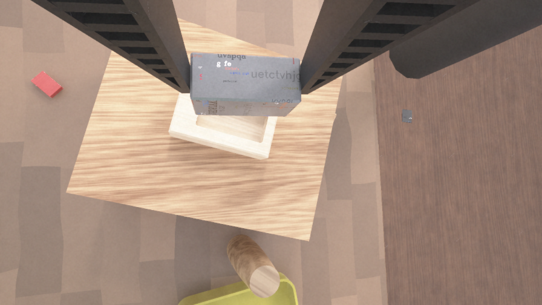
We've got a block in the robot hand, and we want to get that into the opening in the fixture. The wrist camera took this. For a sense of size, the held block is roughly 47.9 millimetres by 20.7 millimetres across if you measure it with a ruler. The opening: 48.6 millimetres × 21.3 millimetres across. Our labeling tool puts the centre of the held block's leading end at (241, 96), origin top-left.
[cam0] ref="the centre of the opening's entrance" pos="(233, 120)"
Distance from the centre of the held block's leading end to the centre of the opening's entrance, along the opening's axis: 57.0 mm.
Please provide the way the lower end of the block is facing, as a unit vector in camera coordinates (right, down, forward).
[-0.18, 0.10, 0.98]

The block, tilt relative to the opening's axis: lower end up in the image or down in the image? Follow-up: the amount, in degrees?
Down, 1 degree

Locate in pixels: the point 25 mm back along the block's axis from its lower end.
(246, 81)

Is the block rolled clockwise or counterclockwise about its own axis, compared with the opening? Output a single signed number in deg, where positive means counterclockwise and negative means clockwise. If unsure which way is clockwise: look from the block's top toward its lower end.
+14

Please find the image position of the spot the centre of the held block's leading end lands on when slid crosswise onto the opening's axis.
(248, 100)

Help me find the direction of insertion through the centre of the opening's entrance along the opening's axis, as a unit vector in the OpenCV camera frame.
[-0.26, 0.08, 0.96]

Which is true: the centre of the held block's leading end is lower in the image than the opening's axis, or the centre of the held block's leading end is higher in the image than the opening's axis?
Higher

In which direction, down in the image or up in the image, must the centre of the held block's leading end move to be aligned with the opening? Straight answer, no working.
Down

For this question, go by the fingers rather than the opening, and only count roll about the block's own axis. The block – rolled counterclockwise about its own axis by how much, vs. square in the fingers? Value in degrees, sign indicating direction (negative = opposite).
0

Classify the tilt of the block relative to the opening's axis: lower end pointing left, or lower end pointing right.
Right

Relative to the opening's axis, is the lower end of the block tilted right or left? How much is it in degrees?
Right, 5 degrees

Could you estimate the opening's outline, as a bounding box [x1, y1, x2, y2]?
[195, 95, 268, 143]

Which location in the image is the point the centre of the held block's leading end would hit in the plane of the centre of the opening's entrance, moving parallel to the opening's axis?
(228, 117)
